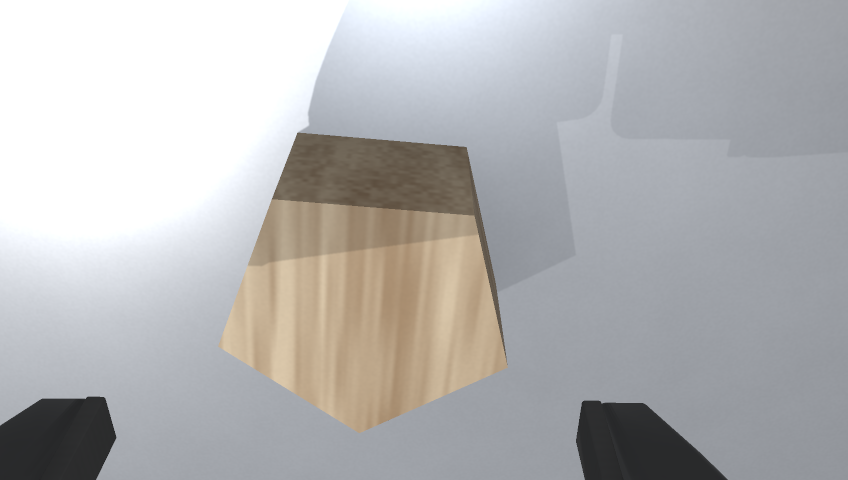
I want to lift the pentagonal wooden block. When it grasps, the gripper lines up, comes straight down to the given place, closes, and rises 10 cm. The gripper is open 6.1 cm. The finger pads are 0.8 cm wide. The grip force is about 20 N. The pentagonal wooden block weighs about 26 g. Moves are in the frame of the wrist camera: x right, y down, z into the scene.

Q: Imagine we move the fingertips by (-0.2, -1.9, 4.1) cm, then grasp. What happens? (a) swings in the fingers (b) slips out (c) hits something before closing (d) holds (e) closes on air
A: d

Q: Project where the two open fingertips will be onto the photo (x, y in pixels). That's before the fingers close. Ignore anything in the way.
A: (192, 263) and (520, 266)

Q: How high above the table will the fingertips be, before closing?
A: 1.0 cm
